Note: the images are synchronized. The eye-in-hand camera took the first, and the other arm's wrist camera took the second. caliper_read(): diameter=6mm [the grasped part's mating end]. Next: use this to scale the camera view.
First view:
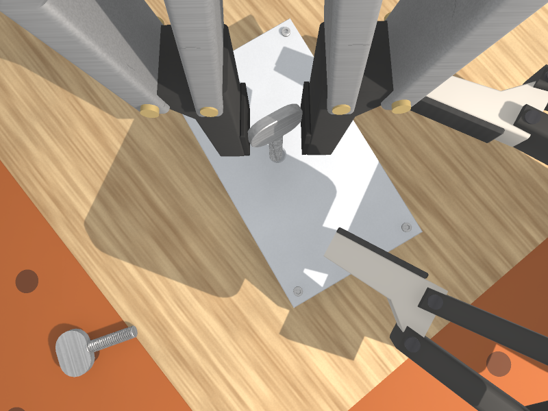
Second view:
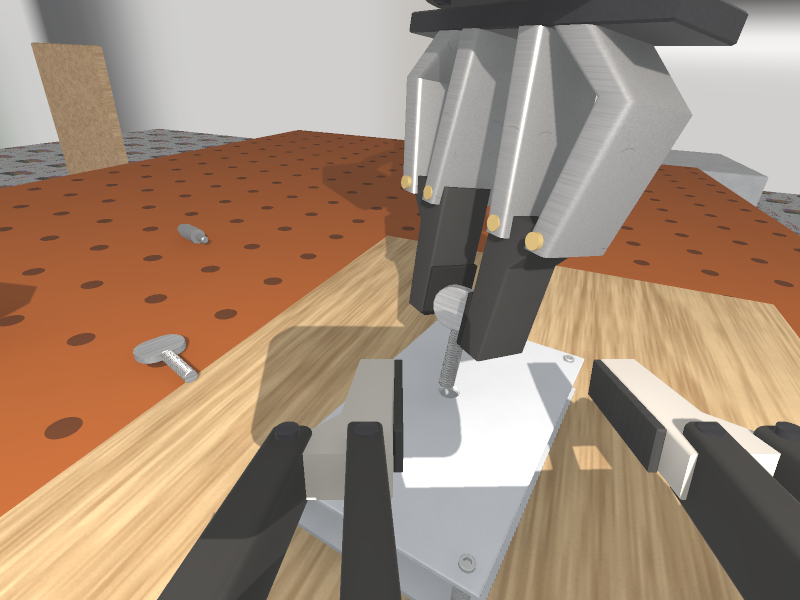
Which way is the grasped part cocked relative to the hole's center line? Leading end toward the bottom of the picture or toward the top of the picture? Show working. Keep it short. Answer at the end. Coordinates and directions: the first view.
Leading end at (275,155)
30 mm back along its center line: (275,127)
If it were straight, that would be at (274,136)
The difference has a component of 9.3 px toward the top of the picture
At about 2.67 px/mm, that's 9.3 / 2.67 = 3.5 mm
Its tail end leans asin(3.5 / 30) = 7° that way, so its leading end points toward the bottom of the picture
Final answer: Down
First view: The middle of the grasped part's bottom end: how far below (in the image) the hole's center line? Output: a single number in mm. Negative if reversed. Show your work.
Leading end at (275,155), hole at (277,154)
Gap along the axis ≈ 3.3 mm
Pushed straight in, it lands at (275,157)
Its miss has a component of 2.6 px toward the bottom of the picture
Scale that way ≈ 2.12 px/mm
Offset = 2.6 / 2.12 = 1.2 mm
Final answer: +1.2
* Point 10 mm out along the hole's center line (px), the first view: (277,149)
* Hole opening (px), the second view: (449,391)
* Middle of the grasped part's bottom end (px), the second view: (446,384)
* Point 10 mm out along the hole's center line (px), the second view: (451,369)
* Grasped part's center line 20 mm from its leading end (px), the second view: (457,338)
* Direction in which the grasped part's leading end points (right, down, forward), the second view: [-0.15, 0.89, 0.42]
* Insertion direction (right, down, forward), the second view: [-0.05, 0.88, 0.47]
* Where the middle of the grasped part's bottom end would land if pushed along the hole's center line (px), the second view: (445,391)
